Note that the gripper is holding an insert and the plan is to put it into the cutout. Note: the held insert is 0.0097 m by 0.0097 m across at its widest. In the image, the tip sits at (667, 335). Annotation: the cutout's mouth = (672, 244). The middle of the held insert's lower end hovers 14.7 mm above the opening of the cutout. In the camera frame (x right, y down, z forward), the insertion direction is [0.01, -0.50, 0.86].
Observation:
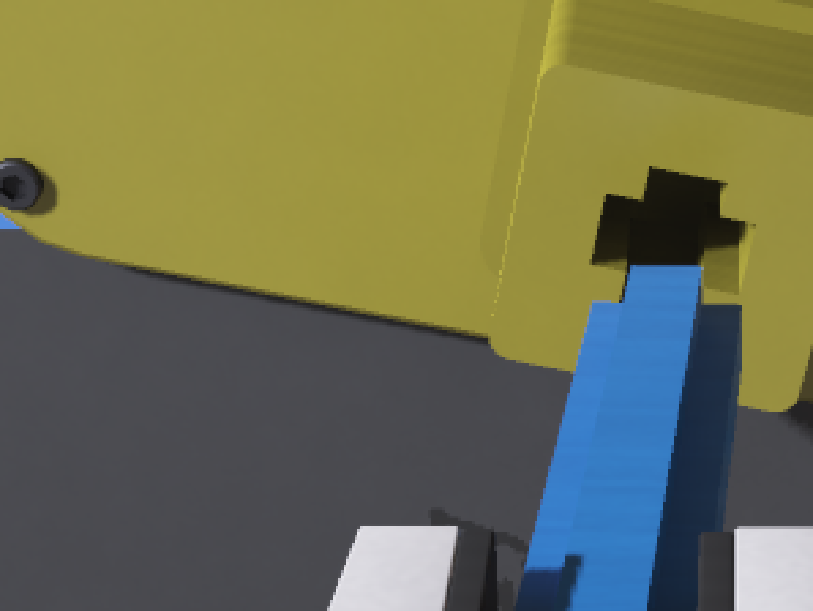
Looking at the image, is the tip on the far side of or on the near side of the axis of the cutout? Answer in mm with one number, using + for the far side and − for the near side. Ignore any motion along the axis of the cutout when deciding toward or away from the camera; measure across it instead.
0

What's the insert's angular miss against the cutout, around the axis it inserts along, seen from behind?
12 degrees counterclockwise

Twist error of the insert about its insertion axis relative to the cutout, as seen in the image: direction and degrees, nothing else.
counterclockwise 12°

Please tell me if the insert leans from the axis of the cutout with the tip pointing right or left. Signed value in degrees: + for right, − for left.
3

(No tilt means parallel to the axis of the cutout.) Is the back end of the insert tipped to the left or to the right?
left

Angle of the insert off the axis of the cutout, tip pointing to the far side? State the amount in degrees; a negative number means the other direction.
3
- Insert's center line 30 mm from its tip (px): (629, 541)
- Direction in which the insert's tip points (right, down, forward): [0.06, -0.45, 0.89]
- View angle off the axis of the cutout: 24 degrees
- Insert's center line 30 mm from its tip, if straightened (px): (654, 569)
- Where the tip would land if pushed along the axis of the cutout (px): (672, 244)
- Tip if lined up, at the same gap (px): (668, 335)
